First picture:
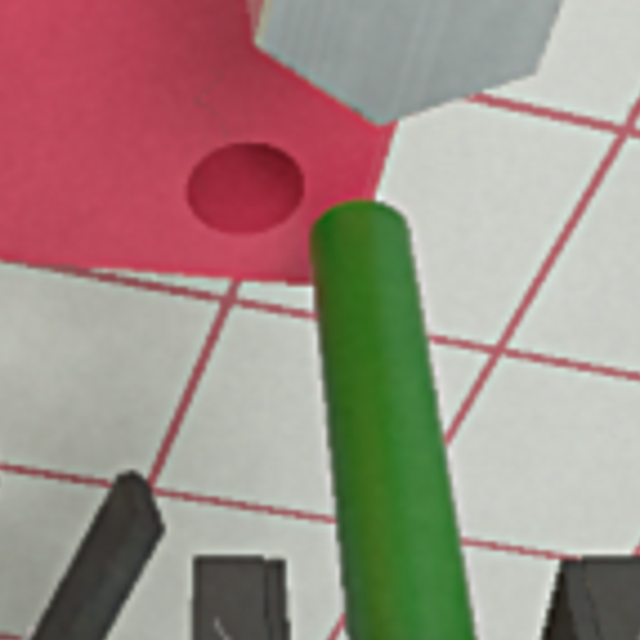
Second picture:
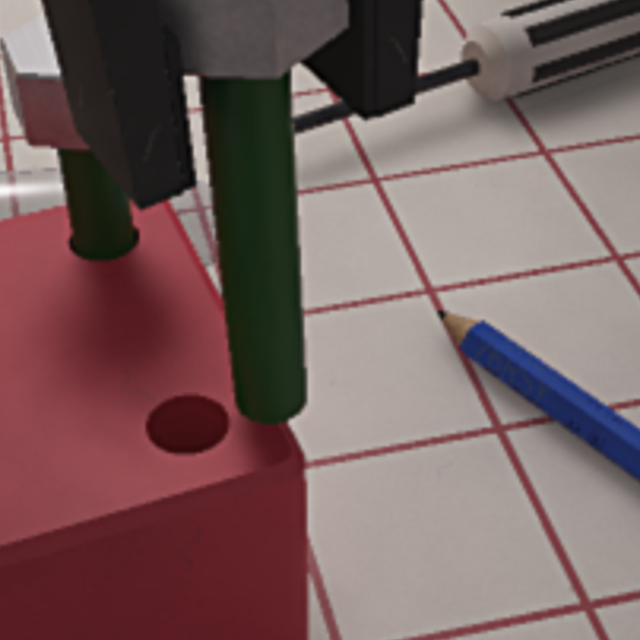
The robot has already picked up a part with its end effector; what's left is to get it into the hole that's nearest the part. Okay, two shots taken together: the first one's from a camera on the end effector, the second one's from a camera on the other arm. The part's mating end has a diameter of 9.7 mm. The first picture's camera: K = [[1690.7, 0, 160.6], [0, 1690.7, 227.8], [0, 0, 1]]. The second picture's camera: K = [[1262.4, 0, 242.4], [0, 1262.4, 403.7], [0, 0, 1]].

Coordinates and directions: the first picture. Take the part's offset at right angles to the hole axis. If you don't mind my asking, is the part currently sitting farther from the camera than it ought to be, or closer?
farther

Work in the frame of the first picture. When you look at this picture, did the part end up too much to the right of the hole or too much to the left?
right

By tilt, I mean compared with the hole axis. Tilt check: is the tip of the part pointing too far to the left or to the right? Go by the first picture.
right

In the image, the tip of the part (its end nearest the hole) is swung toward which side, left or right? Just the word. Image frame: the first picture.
right

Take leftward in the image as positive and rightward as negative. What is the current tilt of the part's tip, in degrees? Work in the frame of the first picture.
-3°
